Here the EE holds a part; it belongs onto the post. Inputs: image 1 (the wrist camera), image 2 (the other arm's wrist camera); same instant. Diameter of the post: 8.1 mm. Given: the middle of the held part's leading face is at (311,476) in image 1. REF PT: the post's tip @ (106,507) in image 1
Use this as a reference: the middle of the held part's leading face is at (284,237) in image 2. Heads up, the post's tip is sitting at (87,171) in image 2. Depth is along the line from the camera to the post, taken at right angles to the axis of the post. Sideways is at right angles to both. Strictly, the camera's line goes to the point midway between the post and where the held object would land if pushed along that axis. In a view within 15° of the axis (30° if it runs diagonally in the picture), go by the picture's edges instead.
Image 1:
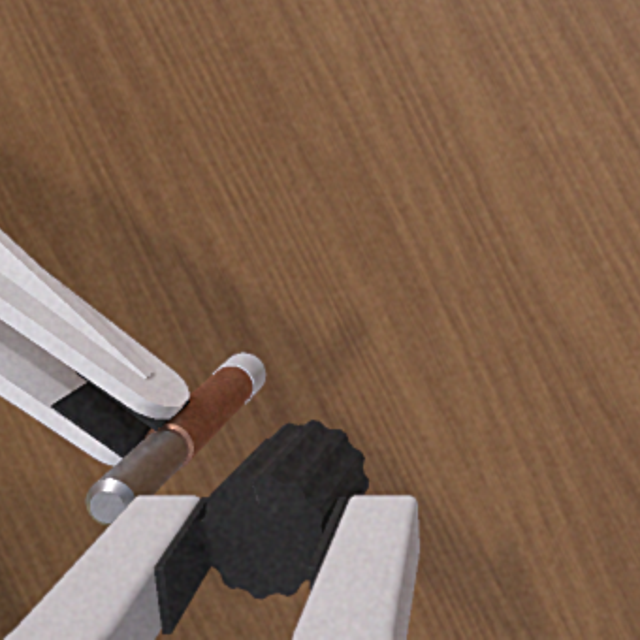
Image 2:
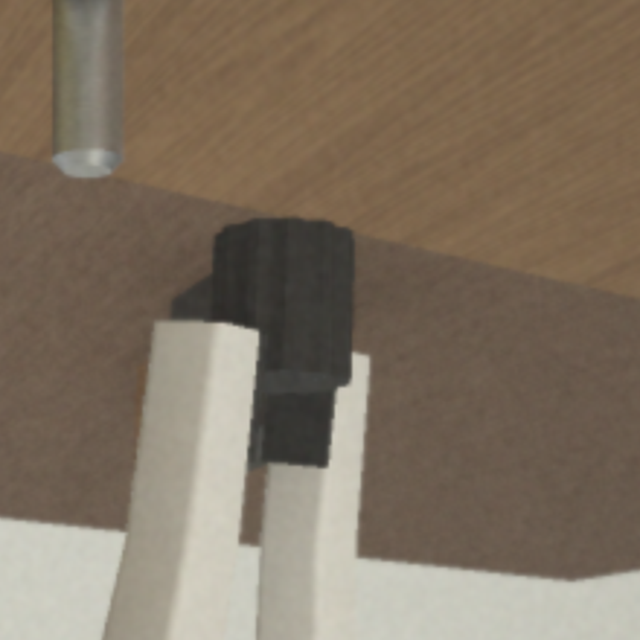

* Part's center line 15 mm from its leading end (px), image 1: (274,522)
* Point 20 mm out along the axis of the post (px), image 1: (36,574)
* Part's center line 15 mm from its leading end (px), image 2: (280,351)
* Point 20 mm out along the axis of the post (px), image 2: (88,348)
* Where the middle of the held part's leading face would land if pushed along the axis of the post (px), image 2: (284,218)
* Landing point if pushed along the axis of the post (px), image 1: (316,469)
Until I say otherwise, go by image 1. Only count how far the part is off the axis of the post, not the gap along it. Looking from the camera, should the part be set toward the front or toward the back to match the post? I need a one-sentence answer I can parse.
It should be set toward the back.
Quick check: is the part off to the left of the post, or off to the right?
It's off to the right.
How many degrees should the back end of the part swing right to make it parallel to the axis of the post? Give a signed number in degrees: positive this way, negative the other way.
+3
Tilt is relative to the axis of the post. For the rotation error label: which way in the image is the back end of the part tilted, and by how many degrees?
Left, 3°
